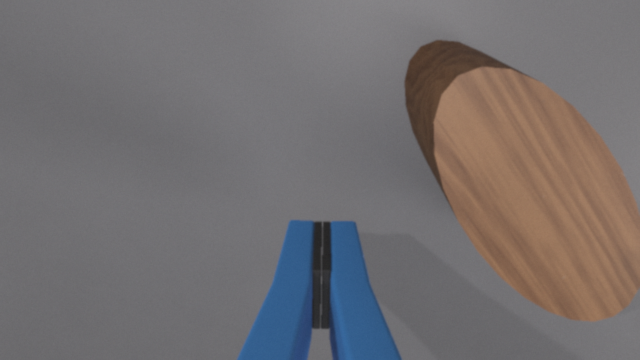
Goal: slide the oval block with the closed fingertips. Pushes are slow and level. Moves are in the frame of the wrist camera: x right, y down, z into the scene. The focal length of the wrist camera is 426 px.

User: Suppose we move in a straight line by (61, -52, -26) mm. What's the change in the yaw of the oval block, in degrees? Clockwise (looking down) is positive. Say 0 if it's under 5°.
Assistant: 60

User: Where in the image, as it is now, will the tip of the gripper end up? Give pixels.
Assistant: (563, 61)

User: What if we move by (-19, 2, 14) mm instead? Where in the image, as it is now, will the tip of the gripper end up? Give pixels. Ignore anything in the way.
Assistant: (266, 247)

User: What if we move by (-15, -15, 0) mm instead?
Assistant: (273, 200)

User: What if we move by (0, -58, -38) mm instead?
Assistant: (322, 17)

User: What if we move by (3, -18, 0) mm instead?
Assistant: (331, 190)

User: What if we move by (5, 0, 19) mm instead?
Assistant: (334, 239)

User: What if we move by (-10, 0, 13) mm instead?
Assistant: (292, 243)
